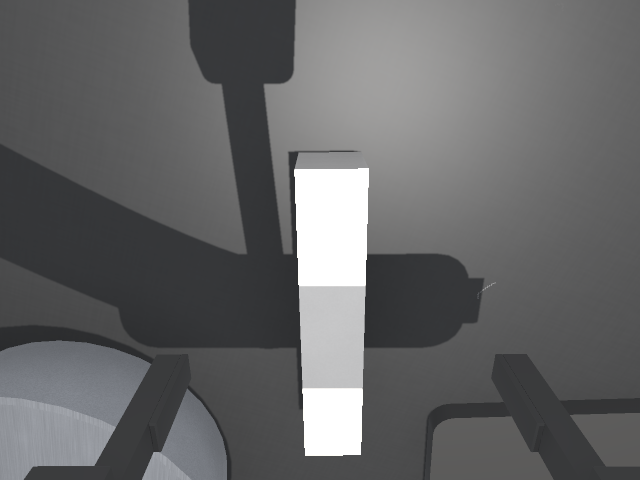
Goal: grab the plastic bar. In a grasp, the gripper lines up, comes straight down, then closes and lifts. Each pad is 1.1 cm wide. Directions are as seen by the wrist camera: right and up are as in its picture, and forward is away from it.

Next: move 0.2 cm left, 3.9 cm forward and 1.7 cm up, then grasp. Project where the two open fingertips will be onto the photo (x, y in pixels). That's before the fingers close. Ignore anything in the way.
(213, 300) and (453, 300)

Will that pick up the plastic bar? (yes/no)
yes

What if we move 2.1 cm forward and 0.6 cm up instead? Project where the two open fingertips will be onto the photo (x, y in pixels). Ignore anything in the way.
(205, 336) and (471, 336)

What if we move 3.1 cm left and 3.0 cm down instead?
(102, 451) and (405, 451)

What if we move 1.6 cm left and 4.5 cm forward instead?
(183, 337) and (417, 337)
